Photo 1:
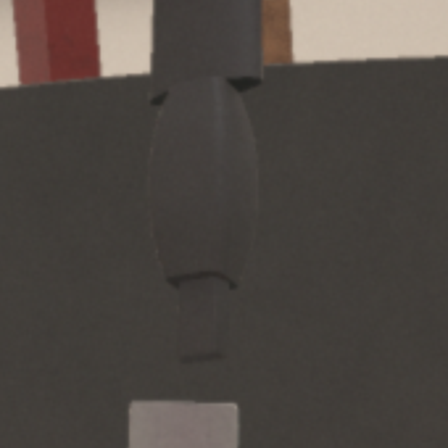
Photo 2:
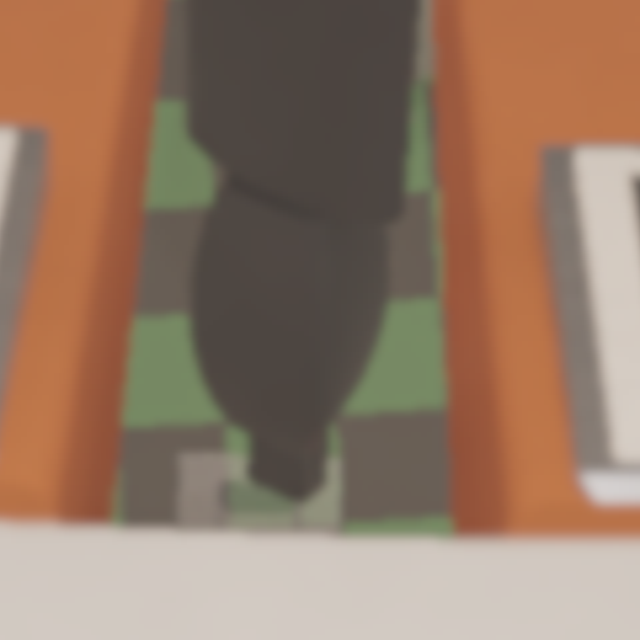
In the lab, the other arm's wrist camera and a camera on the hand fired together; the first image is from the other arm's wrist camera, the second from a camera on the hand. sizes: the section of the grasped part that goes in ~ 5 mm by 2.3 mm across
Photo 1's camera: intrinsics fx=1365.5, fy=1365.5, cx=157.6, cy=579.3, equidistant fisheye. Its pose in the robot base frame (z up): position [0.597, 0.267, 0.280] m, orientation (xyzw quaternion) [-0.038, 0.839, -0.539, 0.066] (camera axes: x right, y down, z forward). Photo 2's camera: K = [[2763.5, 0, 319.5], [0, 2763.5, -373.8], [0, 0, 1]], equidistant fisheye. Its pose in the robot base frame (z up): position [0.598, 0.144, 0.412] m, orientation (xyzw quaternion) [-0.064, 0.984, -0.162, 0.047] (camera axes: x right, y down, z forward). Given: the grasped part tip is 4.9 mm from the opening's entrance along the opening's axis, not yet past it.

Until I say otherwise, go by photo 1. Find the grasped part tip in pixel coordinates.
(200, 358)
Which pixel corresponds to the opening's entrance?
(183, 414)
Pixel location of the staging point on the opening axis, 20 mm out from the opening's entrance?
(187, 228)
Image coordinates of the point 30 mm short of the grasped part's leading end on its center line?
(205, 81)
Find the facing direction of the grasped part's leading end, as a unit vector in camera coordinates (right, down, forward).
[-0.03, 0.99, -0.14]
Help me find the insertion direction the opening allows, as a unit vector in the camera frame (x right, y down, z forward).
[-0.03, 0.98, -0.22]
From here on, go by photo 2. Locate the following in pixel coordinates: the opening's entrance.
(259, 498)
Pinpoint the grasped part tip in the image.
(283, 480)
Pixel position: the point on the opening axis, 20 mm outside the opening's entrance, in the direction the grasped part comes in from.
(263, 282)
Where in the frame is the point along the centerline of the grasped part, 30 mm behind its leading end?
(293, 156)
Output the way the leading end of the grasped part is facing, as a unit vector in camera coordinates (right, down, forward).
[-0.03, 0.78, 0.62]
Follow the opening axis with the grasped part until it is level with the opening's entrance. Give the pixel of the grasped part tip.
(282, 529)
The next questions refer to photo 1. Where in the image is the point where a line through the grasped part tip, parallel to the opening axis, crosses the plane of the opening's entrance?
(199, 406)
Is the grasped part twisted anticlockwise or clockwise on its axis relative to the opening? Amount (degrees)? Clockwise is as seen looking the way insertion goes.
Clockwise, 27°
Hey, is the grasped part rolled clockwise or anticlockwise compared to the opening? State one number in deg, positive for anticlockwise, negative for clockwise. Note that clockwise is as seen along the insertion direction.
-27
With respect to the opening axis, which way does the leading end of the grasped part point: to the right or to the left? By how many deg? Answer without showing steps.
0°
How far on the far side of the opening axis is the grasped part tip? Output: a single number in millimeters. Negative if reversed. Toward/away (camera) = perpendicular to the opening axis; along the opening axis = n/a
-2.3
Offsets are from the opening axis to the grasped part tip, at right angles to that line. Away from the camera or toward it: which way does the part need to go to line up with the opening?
away
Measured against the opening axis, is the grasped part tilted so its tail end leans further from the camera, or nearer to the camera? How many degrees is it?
Nearer, 4°
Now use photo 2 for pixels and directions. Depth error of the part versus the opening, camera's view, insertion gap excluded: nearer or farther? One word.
nearer
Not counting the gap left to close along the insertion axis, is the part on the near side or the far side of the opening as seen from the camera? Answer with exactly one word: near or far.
near
